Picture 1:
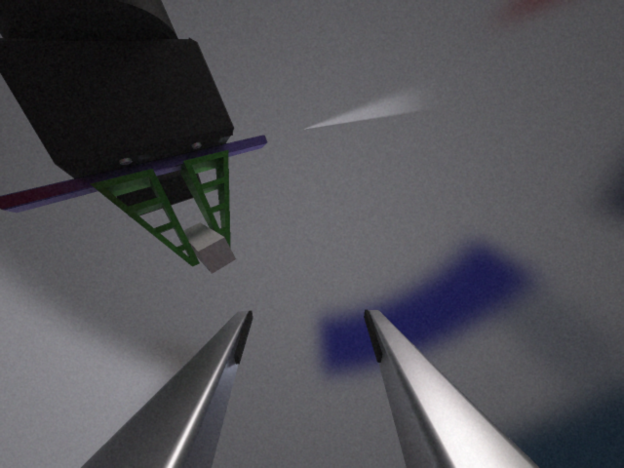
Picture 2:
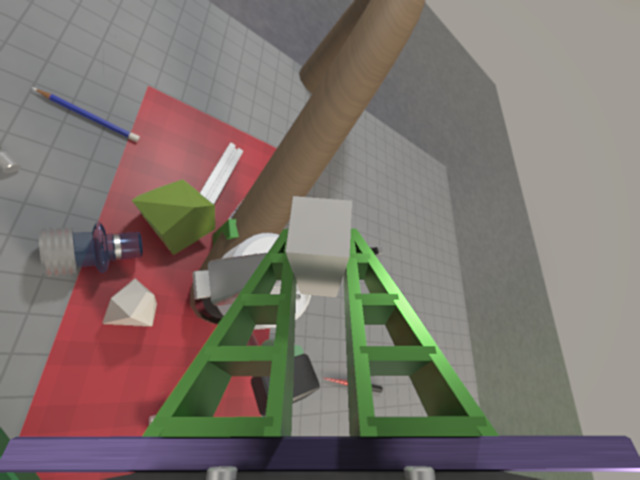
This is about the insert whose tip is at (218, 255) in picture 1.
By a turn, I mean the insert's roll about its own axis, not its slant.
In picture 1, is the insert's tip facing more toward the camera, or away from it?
toward
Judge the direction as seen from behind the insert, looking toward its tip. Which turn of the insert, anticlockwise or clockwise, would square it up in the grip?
anticlockwise
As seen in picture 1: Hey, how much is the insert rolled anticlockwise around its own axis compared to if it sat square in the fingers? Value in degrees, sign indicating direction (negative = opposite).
5
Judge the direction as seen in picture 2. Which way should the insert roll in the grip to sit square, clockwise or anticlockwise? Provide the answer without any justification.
anticlockwise
